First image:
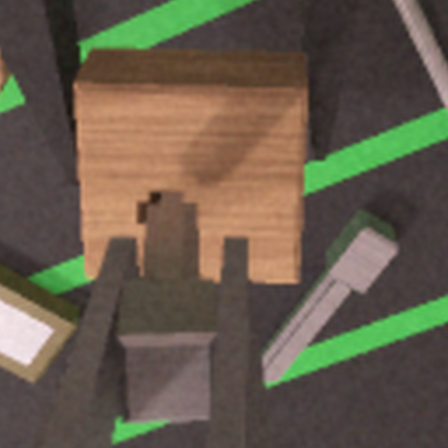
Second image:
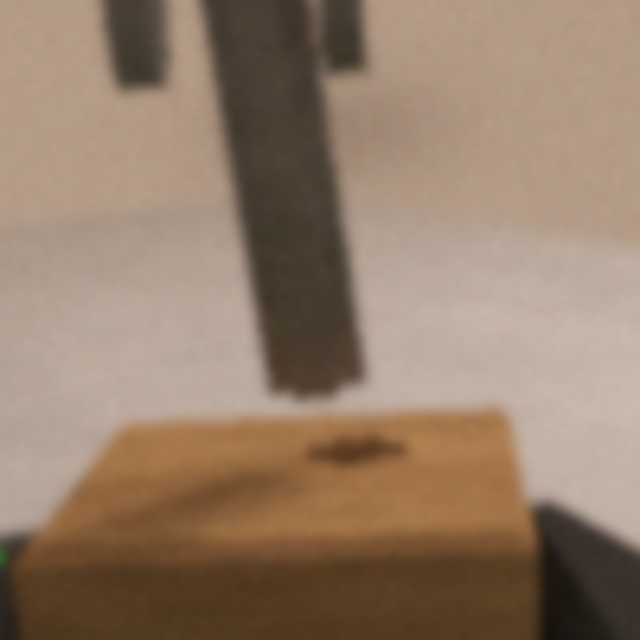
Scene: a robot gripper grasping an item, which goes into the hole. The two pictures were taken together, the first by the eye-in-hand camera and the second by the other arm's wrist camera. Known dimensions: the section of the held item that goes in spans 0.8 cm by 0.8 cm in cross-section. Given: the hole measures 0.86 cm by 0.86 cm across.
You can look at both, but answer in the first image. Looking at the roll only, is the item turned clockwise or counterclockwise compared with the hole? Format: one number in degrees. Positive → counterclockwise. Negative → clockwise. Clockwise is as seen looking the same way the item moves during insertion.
2
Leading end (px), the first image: (173, 215)
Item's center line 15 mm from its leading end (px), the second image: (290, 203)
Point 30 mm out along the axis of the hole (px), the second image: (331, 91)
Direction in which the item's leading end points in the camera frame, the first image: [-0.07, -0.34, 0.94]
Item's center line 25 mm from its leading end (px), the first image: (171, 276)
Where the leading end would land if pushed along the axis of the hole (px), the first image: (176, 196)
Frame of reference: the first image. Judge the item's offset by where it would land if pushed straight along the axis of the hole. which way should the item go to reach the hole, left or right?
left
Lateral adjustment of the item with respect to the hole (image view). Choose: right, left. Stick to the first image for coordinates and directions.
Left
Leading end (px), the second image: (318, 382)
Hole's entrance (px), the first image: (162, 213)
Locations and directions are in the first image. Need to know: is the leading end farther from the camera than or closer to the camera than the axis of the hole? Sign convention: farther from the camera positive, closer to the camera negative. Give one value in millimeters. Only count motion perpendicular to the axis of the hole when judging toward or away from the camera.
-3.6
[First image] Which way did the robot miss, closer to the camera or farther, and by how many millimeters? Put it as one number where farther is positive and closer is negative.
-3.6 mm
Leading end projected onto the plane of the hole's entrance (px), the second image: (324, 463)
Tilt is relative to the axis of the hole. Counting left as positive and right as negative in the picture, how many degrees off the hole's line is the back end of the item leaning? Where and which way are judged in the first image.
-3°
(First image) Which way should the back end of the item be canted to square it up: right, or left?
It should be canted left.
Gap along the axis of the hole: 6.8 mm
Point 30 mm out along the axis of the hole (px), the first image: (143, 308)
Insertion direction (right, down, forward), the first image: [0.00, -0.45, 0.89]
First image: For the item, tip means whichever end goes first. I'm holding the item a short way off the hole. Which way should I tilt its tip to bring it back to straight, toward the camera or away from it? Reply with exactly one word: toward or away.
toward
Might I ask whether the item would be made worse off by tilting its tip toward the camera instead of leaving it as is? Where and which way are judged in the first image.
No
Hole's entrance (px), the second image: (355, 450)
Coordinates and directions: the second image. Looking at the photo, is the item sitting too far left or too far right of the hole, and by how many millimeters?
Too far left, 2.7 mm
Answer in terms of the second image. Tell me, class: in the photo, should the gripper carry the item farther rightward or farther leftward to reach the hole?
It should carry it farther rightward.
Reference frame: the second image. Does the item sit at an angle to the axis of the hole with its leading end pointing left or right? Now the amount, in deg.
5° right
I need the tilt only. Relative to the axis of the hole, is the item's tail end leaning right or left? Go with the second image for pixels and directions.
Left
